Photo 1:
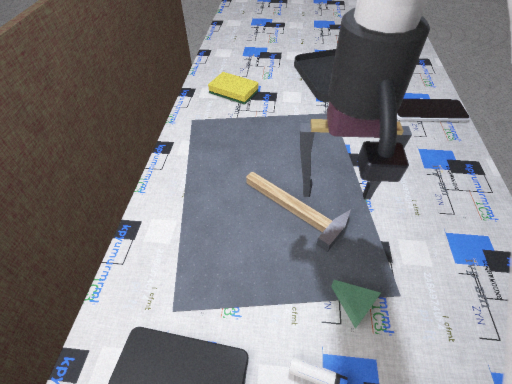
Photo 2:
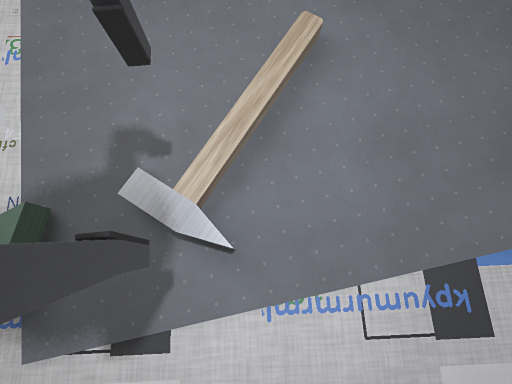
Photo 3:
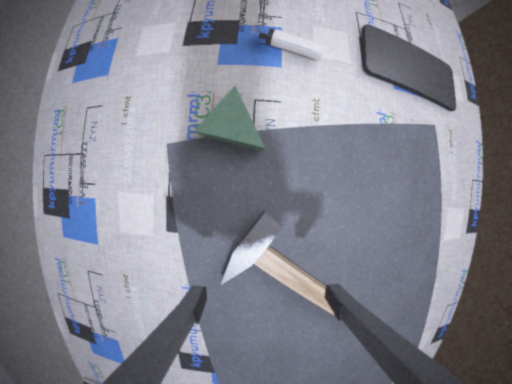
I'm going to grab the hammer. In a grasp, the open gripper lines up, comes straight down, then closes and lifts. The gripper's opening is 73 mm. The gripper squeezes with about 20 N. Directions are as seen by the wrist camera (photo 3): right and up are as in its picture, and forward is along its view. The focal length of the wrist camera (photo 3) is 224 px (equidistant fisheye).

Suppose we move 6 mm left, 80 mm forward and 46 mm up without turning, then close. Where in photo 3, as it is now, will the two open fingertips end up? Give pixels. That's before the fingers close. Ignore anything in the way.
[217, 209] and [295, 209]

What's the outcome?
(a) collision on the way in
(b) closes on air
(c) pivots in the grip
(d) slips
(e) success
d

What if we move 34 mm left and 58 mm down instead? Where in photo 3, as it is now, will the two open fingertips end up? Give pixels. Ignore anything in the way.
[169, 355] and [269, 362]

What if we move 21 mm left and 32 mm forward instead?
[189, 273] and [285, 275]

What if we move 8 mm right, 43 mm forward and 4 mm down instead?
[228, 274] and [319, 272]
